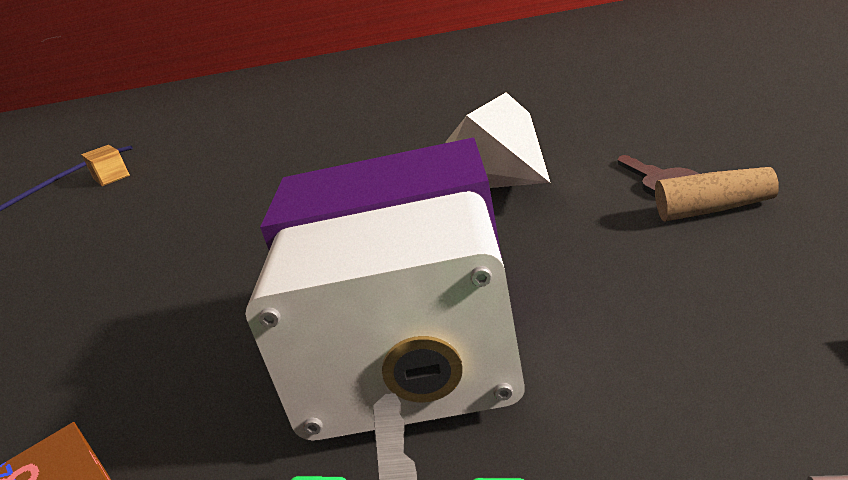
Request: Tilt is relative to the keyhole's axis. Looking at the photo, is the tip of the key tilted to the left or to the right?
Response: To the left.
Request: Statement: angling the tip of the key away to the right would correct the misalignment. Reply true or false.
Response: true
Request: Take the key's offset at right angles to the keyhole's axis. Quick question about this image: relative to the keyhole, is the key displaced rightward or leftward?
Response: It's displaced leftward.
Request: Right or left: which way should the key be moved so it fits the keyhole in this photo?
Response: right
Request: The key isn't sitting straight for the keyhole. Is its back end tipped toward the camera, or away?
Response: Away
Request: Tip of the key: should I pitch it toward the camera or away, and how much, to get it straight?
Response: Away, 7°
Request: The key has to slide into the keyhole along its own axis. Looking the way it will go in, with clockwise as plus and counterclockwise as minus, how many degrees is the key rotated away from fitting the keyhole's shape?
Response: +13°
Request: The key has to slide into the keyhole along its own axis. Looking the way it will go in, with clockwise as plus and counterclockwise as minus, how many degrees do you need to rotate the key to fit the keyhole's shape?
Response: -13°
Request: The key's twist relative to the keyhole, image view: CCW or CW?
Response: CW
